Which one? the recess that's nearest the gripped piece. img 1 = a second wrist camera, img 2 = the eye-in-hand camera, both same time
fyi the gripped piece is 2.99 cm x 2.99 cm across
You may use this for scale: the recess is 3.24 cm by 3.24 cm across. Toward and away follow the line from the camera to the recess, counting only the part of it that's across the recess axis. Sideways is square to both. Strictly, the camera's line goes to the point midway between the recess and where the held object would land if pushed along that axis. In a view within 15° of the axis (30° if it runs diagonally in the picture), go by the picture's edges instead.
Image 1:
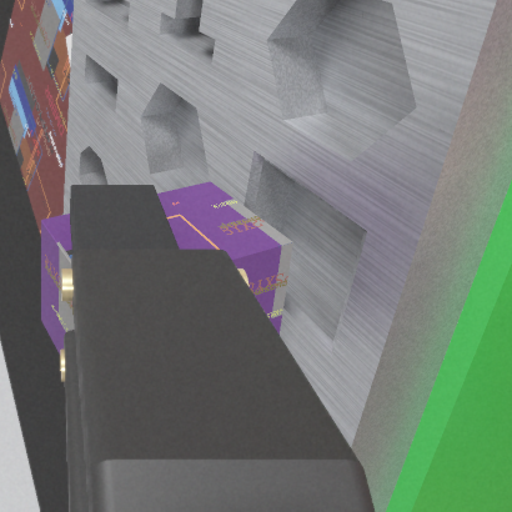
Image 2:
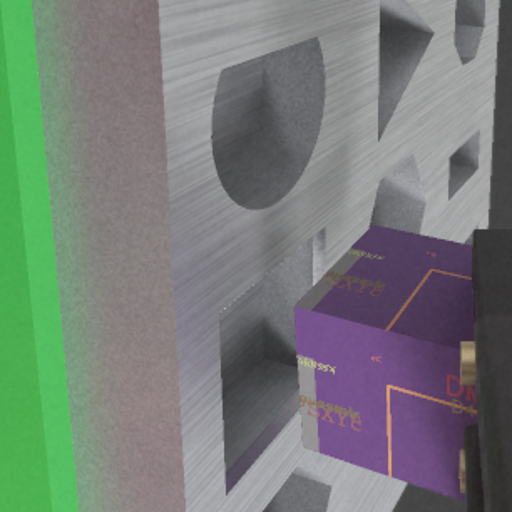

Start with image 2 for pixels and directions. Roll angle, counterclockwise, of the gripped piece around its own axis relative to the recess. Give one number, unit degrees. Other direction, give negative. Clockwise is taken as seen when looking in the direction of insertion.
4
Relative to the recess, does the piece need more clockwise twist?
Yes.
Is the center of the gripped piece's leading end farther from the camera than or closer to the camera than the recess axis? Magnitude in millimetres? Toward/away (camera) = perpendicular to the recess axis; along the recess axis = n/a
Farther, 0.7 mm
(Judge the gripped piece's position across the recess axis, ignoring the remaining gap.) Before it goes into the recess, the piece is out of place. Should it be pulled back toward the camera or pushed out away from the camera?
Pulled back
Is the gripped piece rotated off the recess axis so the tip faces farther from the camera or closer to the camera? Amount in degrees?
Farther, 1 degree
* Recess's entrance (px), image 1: (290, 246)
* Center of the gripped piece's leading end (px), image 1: (242, 259)
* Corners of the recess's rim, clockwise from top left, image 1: (257, 160), (357, 233), (327, 343), (239, 256)
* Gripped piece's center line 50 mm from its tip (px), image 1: (67, 311)
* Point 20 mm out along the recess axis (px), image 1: (226, 264)
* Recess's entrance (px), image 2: (280, 349)
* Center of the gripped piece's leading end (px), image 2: (339, 329)
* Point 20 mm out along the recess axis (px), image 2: (372, 375)
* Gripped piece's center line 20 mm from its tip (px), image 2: (434, 354)
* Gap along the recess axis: 10.6 mm
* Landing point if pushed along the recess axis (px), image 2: (291, 316)
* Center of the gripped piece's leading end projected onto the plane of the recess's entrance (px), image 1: (275, 250)
